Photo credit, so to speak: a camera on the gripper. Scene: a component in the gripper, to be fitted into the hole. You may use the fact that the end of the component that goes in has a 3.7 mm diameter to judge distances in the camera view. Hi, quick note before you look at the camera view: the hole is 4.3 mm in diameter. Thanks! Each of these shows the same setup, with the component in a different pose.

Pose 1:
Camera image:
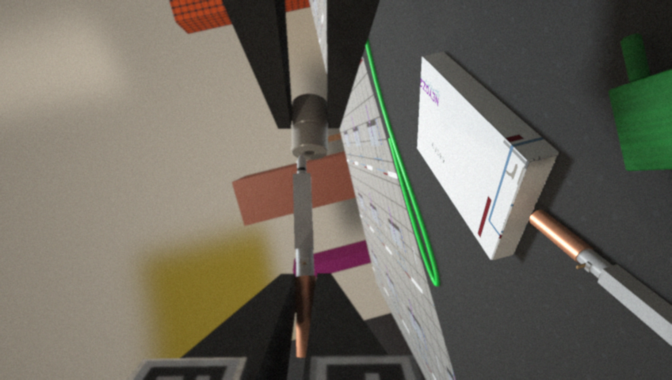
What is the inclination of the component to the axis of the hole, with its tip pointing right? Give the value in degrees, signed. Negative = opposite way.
-2

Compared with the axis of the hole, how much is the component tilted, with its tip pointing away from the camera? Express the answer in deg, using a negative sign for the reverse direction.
1

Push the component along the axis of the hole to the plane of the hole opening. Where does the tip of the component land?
(301, 153)

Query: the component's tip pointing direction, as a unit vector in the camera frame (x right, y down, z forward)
[-0.06, -0.94, 0.32]

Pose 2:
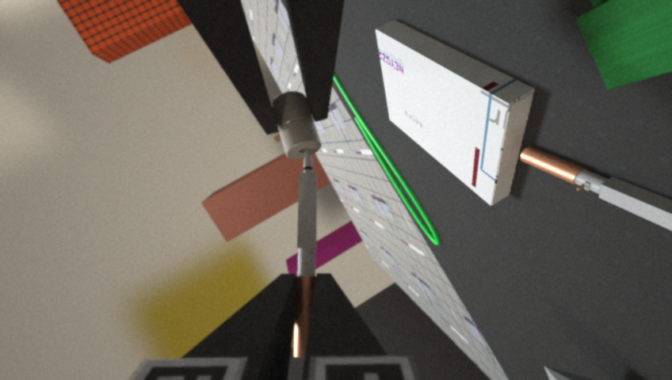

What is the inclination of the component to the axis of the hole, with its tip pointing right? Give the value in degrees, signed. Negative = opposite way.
17

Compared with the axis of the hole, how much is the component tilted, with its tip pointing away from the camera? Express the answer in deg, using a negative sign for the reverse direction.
3

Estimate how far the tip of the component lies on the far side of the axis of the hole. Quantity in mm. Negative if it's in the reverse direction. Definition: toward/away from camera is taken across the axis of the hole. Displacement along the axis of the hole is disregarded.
1

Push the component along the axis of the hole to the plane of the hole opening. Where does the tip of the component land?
(307, 150)

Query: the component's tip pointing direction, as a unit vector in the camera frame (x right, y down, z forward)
[-0.01, -0.95, 0.31]

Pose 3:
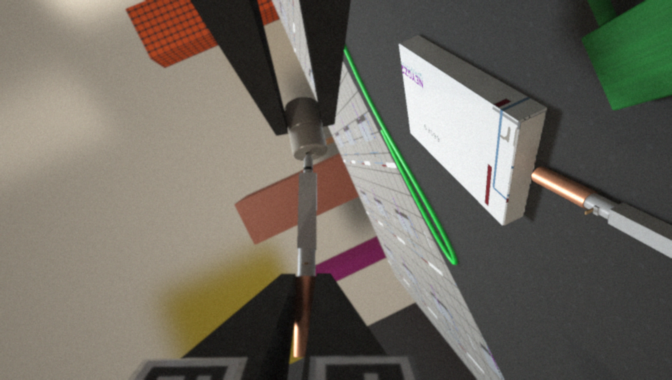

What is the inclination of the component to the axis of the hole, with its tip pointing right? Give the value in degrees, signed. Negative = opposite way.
11

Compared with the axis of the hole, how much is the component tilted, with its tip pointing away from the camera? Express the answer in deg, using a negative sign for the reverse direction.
-1

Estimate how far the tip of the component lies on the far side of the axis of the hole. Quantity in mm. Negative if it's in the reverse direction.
-5

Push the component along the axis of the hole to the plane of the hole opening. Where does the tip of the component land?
(307, 148)

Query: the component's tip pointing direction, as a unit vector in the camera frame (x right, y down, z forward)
[-0.01, -0.95, 0.31]

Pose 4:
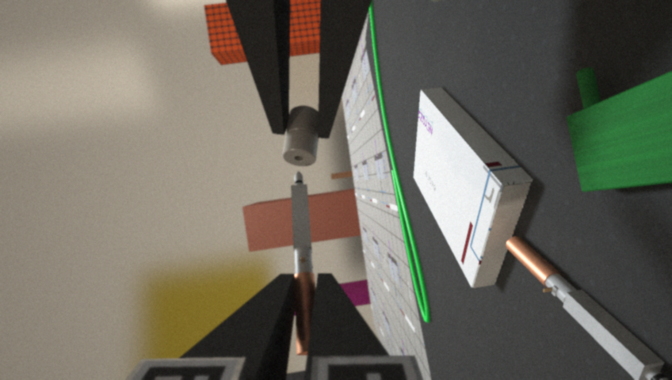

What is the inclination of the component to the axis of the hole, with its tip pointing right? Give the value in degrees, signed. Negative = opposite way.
-9

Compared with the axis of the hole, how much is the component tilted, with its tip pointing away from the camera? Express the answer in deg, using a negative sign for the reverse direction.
12

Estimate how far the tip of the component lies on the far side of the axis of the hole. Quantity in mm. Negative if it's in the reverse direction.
4

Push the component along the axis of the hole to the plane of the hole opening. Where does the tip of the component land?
(299, 162)

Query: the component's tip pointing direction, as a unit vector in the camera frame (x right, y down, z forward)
[-0.11, -0.82, 0.56]

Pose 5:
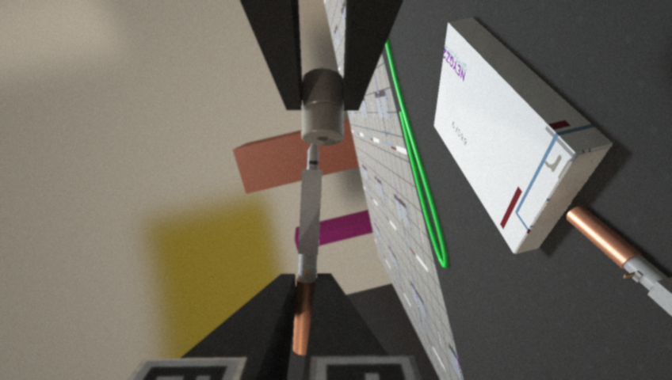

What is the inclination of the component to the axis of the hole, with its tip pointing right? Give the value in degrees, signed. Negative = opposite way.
3

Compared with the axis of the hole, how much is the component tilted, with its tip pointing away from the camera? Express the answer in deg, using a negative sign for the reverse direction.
-17

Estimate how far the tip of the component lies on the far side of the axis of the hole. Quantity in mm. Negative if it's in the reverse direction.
-3

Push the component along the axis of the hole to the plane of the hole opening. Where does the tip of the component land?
(313, 136)

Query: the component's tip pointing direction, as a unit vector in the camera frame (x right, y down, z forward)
[0.05, -1.00, -0.07]

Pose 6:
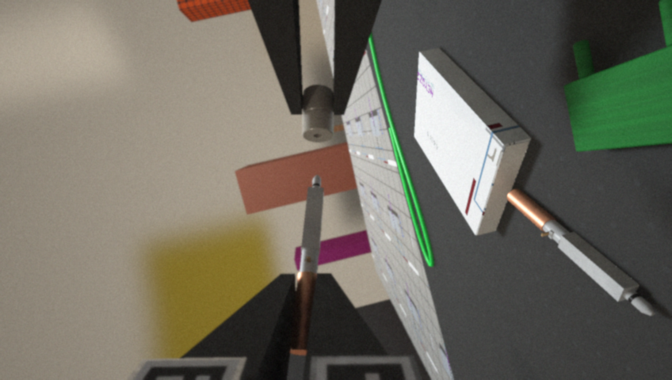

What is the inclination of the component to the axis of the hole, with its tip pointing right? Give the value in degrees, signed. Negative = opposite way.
4

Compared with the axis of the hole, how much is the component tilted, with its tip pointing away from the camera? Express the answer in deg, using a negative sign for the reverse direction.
21

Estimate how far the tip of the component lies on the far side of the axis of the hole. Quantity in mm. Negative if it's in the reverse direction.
-1

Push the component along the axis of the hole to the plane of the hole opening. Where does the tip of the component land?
(317, 134)

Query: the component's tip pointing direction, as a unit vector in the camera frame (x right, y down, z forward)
[0.04, -0.79, 0.61]

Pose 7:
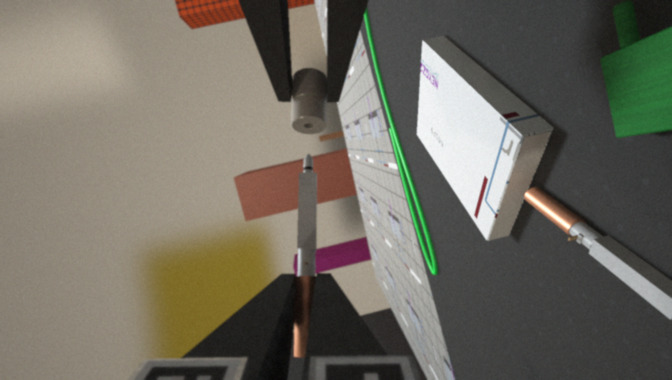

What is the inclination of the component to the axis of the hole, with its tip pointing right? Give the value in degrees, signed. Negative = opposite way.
0

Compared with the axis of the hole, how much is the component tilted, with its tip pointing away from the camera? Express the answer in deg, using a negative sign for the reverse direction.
0

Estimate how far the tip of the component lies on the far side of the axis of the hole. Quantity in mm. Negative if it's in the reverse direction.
0

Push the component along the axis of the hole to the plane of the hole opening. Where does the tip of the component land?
(309, 126)

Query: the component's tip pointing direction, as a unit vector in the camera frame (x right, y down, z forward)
[-0.01, -0.95, 0.31]

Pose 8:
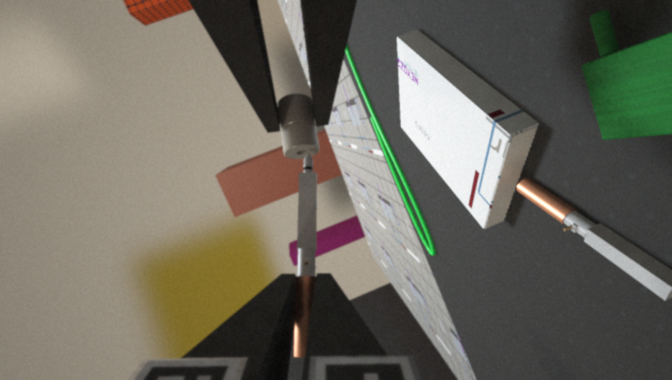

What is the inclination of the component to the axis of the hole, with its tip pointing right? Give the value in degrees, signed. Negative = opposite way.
9

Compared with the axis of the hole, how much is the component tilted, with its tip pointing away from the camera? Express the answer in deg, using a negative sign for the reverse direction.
3

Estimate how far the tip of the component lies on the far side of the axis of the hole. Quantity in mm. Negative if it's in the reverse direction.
-3

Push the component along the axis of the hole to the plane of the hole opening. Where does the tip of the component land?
(307, 148)

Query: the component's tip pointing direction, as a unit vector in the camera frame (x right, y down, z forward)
[-0.01, -0.95, 0.31]
